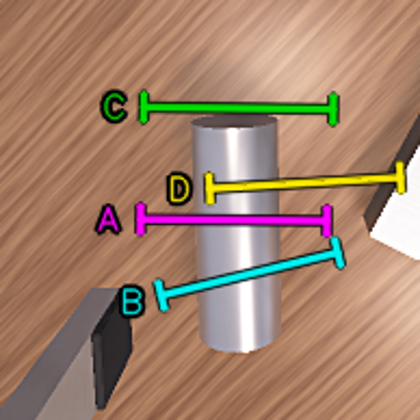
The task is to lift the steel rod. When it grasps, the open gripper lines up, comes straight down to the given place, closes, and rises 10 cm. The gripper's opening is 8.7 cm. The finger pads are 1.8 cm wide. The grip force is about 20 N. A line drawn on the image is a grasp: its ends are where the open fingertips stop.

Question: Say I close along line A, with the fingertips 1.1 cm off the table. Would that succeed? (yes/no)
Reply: yes
